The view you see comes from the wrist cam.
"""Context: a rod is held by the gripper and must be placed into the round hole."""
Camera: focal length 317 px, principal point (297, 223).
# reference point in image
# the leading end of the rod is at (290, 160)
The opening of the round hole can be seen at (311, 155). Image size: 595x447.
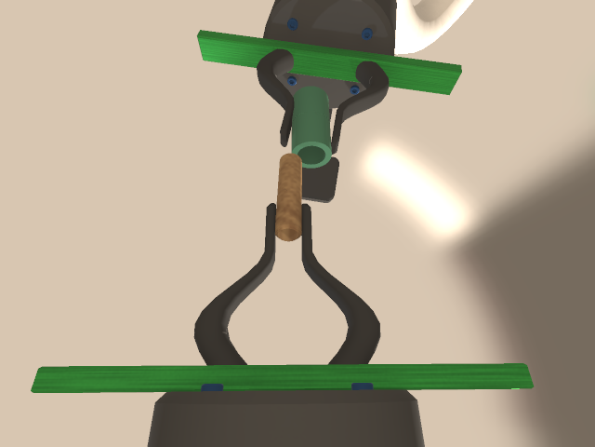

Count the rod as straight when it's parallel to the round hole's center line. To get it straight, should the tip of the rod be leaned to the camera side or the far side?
Lean it 11° to the camera side.

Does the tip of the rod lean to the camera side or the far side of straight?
It leans to the far side, by 11°.

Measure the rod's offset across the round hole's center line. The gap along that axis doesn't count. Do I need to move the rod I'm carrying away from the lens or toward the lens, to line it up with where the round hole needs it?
I need to move it away from the lens.

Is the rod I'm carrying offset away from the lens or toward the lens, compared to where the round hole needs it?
It's offset toward the lens.

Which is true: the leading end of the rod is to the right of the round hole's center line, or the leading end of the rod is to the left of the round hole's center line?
Left

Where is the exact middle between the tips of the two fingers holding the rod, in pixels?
(288, 208)

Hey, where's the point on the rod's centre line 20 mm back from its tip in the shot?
(289, 196)

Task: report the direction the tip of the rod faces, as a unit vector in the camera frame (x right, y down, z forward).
[0.01, -0.77, 0.63]

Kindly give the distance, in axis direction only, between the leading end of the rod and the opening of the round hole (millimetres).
3.3

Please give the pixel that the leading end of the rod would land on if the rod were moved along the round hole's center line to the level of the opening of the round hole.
(290, 154)
